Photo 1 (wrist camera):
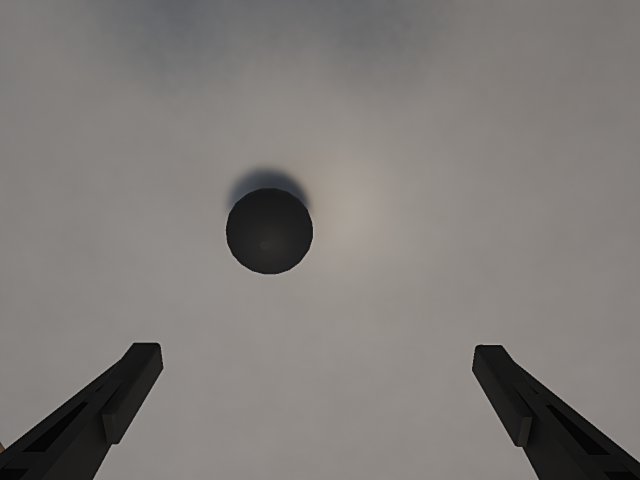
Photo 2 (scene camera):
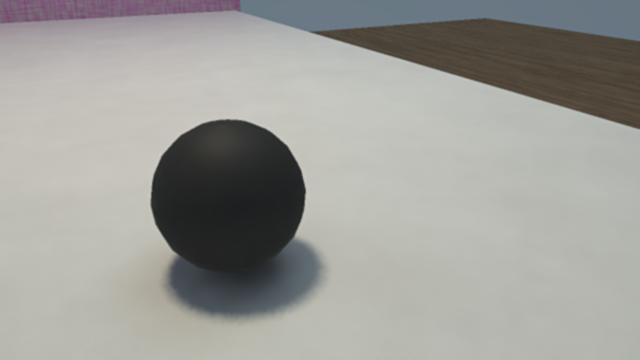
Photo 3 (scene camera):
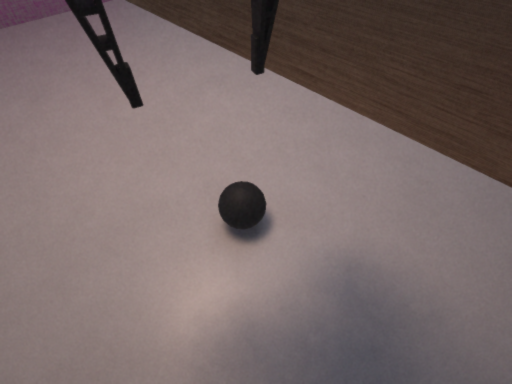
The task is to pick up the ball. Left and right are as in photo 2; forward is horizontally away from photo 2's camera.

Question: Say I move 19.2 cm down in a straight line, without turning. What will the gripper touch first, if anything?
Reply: The ball
